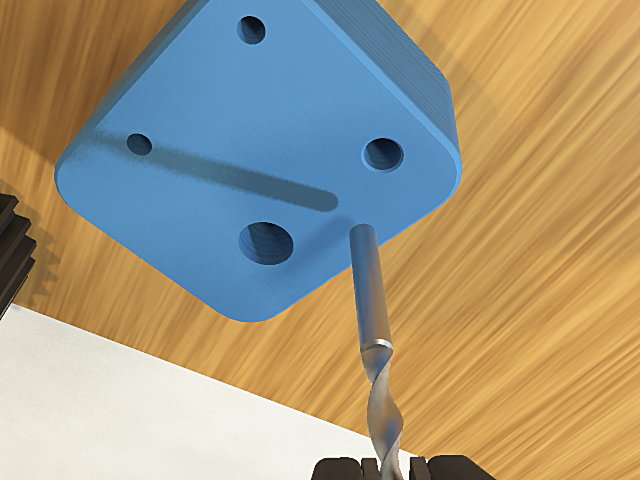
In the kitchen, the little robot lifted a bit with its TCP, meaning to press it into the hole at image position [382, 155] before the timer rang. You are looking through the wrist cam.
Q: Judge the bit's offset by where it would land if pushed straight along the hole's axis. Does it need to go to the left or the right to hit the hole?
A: right
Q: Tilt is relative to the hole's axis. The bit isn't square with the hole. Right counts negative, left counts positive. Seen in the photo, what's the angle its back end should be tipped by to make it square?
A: 6°
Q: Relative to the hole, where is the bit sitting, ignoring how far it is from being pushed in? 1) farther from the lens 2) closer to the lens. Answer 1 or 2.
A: 1
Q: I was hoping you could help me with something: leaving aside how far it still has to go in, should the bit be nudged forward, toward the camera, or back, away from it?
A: forward
